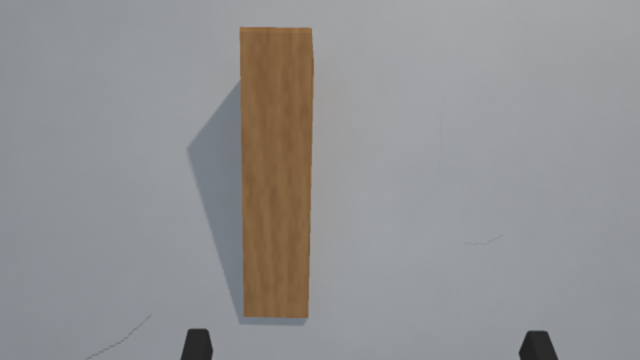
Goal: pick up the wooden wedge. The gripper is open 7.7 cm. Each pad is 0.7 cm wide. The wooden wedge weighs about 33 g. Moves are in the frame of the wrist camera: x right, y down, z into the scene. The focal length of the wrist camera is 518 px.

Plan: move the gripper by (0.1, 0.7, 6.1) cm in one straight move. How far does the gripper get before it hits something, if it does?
All the way

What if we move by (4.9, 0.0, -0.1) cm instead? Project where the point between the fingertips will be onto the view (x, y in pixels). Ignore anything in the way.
(564, 339)
